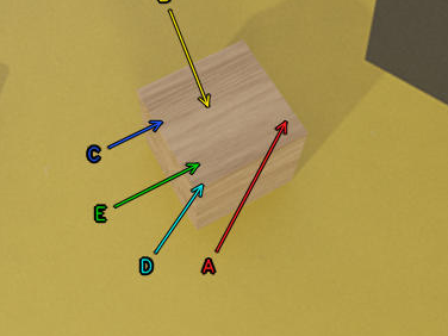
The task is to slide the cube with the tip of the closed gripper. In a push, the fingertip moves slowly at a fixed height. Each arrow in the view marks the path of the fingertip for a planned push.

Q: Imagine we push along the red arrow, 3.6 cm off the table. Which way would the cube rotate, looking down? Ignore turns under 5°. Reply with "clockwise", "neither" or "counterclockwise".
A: counterclockwise

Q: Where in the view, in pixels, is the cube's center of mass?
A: (219, 138)

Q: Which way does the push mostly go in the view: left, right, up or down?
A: up

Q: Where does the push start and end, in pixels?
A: From (216, 251) to (285, 122)
